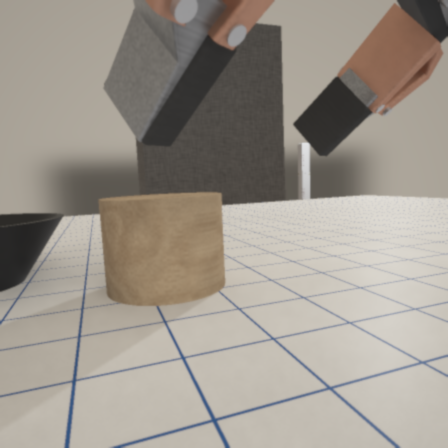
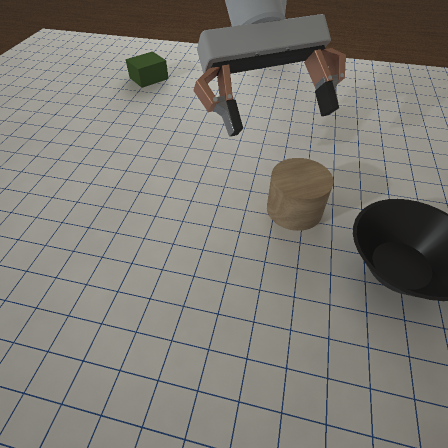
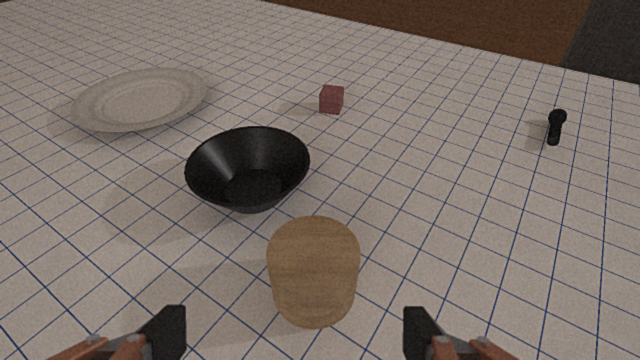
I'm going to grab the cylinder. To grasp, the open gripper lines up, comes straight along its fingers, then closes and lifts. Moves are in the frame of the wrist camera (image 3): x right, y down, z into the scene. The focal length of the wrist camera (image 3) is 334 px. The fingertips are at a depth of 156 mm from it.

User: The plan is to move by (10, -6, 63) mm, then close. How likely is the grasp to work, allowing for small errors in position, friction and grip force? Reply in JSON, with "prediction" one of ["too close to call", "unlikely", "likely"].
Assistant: {"prediction": "likely"}

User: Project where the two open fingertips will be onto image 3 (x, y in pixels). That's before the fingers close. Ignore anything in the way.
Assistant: (239, 275) and (393, 276)

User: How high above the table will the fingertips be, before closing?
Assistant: 33 mm

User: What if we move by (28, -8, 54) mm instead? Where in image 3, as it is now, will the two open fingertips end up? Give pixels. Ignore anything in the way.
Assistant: (265, 276) and (425, 277)

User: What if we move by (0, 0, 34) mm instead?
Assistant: (210, 301) and (388, 302)
